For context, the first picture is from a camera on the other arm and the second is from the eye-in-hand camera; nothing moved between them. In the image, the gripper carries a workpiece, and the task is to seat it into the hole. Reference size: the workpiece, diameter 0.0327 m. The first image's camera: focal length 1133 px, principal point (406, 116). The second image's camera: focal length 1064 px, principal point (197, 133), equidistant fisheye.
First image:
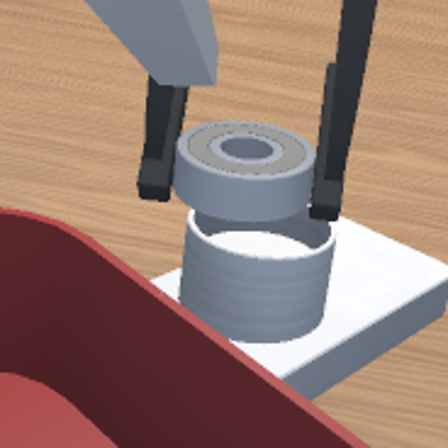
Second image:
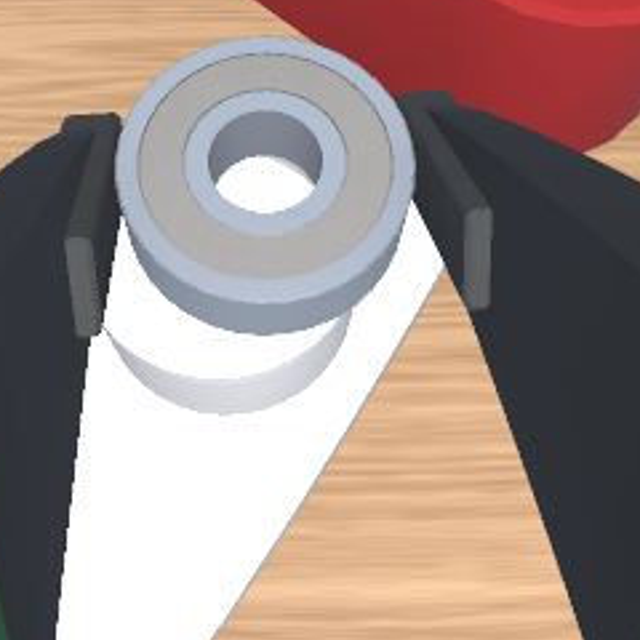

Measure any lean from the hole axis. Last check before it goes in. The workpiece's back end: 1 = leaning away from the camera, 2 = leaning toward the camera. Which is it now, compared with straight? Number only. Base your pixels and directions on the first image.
2
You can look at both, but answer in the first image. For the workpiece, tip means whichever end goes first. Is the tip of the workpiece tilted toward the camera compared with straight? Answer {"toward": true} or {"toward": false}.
{"toward": false}
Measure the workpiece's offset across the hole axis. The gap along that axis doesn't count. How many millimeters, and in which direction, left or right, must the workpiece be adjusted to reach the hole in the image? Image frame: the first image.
5.9 mm, right
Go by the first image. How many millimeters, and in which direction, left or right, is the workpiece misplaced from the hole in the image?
5.9 mm, left
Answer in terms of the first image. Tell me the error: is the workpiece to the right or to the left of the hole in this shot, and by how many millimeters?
To the left, 5.9 millimeters
